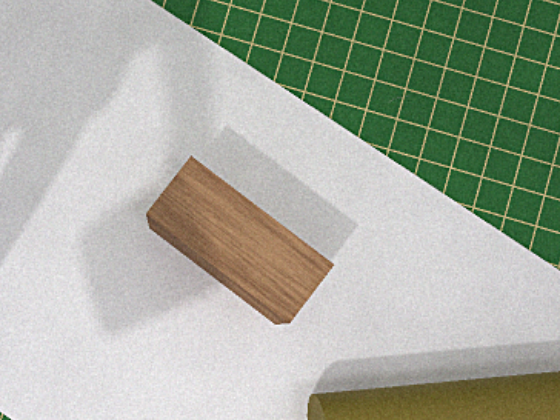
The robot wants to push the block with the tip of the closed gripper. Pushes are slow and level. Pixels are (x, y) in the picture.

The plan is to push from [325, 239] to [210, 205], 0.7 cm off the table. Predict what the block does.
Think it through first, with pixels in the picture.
In the picture, it goes mostly left.
The center of mass is at [235, 245].
The push's line passes above the center of mass.
Pushing left, above the center of mass, turns it counterclockwise.
Answer: It slides, and turns counterclockwise by about 10° (seen from above).
